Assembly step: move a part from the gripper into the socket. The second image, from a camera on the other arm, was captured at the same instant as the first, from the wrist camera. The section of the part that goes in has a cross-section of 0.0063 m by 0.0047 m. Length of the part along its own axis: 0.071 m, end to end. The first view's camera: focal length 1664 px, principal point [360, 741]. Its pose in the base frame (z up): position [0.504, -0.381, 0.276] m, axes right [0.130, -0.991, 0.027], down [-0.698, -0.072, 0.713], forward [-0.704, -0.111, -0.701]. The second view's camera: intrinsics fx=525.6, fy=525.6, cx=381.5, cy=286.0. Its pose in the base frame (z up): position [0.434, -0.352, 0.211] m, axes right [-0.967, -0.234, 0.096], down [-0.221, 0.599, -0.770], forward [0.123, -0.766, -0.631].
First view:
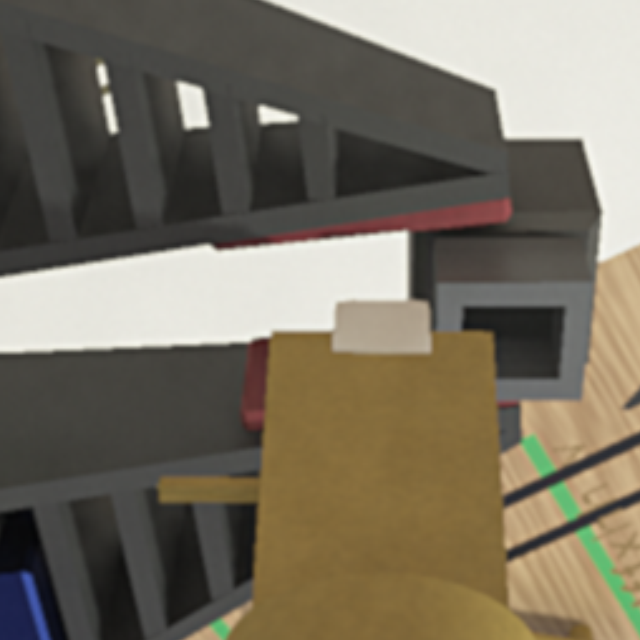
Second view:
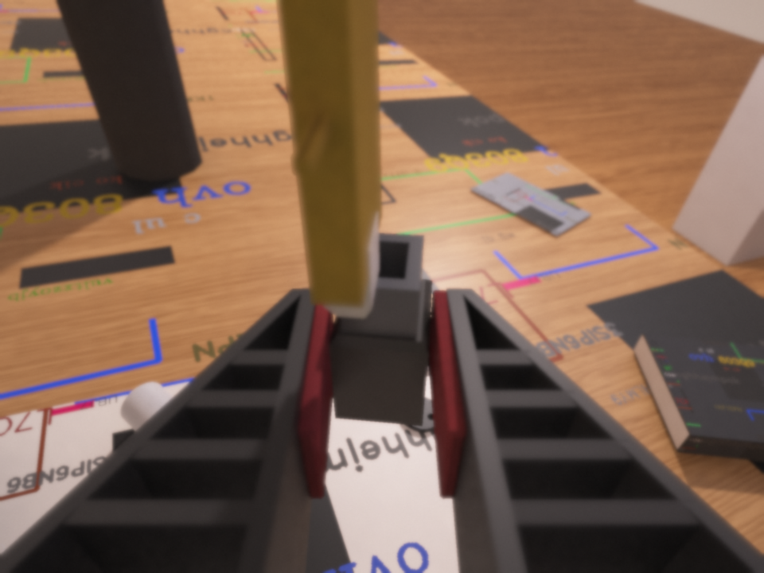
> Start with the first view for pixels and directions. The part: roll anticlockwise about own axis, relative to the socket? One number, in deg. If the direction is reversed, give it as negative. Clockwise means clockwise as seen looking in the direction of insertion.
-0.4

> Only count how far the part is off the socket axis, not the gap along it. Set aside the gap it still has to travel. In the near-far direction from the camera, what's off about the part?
It's too near the camera.

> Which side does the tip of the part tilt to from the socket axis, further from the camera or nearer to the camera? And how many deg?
further, 0.5°
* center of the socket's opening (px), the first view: [511, 343]
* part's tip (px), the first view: [381, 319]
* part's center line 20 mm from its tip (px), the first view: [380, 466]
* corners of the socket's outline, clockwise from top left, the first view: [462, 306], [565, 306], [559, 379], [459, 379]
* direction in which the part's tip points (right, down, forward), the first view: [0.01, -0.64, 0.77]
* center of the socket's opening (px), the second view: [384, 258]
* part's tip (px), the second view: [353, 303]
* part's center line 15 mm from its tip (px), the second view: [345, 176]
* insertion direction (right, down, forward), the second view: [0.00, 0.76, 0.65]
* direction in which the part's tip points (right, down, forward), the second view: [0.01, 0.76, 0.65]
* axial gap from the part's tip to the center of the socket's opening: 1 mm
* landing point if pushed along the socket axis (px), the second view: [353, 309]
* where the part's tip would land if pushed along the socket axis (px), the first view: [381, 313]
